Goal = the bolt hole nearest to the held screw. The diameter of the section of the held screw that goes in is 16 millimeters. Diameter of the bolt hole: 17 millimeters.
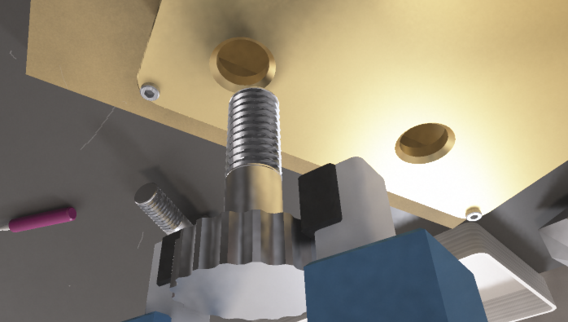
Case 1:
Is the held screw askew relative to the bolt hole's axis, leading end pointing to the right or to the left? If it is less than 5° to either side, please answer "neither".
neither
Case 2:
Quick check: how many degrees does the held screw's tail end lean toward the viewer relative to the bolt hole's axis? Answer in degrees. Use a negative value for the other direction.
-6
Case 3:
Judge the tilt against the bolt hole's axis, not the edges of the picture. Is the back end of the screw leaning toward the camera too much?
No
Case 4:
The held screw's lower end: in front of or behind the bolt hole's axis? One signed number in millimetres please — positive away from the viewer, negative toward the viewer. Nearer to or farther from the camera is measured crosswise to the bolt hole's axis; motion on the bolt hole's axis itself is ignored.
6.8
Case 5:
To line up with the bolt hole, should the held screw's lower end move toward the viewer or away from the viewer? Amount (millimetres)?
toward, 6.8 mm
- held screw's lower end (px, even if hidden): (253, 103)
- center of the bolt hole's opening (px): (242, 67)
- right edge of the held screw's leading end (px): (276, 105)
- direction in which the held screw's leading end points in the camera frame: [0.00, -0.82, 0.57]
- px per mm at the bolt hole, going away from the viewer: 2.7
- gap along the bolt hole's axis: 8.9 mm
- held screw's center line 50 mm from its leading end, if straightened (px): (242, 238)
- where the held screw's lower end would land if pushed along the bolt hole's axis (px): (255, 86)
